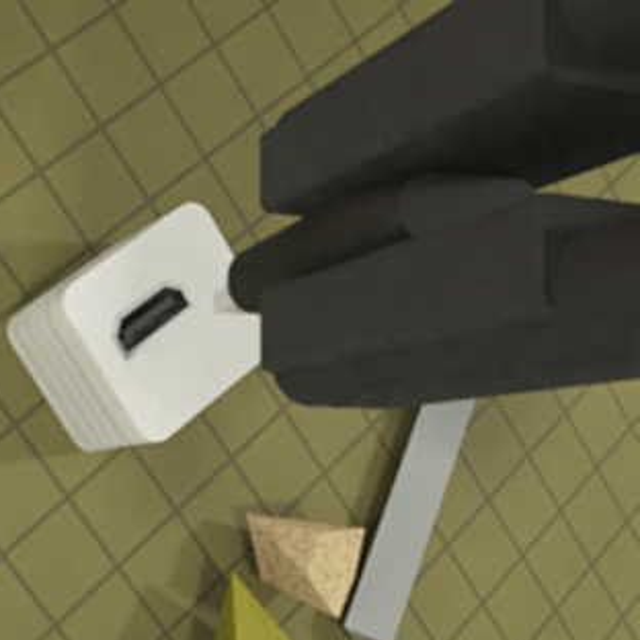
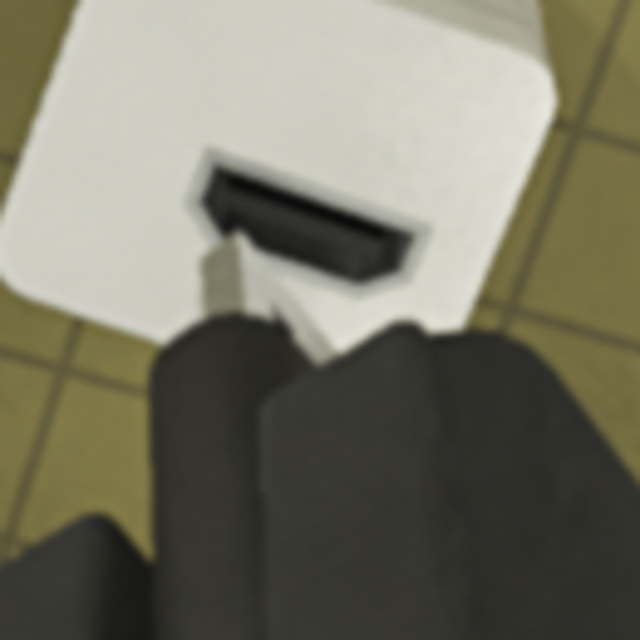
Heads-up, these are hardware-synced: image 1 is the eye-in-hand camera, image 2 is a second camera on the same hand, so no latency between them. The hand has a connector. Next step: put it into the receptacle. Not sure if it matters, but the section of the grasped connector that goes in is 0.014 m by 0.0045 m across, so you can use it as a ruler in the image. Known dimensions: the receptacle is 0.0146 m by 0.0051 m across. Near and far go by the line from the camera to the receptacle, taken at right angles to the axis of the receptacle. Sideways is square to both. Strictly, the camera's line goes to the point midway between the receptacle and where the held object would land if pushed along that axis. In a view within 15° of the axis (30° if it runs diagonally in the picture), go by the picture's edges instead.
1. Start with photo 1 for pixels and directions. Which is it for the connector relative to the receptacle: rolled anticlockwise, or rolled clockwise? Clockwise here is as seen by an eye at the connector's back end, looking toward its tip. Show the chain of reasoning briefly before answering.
Across its tip, its midline runs from (259, 283) to (259, 315)
Matched to the receptacle, that would run from (251, 285) to (268, 313)
So it's rolled about 36° clockwise
So: Clockwise
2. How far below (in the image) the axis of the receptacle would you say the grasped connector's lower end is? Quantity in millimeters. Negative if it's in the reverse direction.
+3.3
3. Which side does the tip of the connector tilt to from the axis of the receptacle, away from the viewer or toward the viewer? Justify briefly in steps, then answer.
If it were straight, the connector would be seen about 41° from end-on
It's seen about 31° from end-on
Its back end leans 41 - 31 = 10° toward the viewer, so its tip points away from the viewer
So: Away
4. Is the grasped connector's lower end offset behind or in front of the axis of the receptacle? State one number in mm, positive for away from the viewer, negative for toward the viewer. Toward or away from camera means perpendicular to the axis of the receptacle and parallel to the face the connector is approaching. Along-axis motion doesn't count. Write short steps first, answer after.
Photo 1: tip at (259, 299), receptacle at (151, 315)
Photo 2: tip at (274, 330), receptacle at (303, 230)
Let g be the gap along the axis, d the offset away from photo 1's camera, and s the offset downward in photo 1
s ≈ 3.3 mm
In photo 1 it looks 14.4 mm out along the axis: 0.57 g + 0.82 d - 0.02 s = 14.4
In photo 2 it looks 5.7 mm out along the axis: 0.47 g - 0.45 d - 0.76 s = 5.7
Solving: g = 20.6 mm, d = 3.3 mm
So: +3.3
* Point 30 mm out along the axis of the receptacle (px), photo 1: (281, 264)
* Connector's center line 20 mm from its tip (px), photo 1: (347, 262)
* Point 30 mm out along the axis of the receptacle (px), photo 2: (282, 505)
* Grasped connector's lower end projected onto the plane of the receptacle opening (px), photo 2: (290, 166)
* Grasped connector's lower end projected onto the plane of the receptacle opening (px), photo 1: (174, 329)
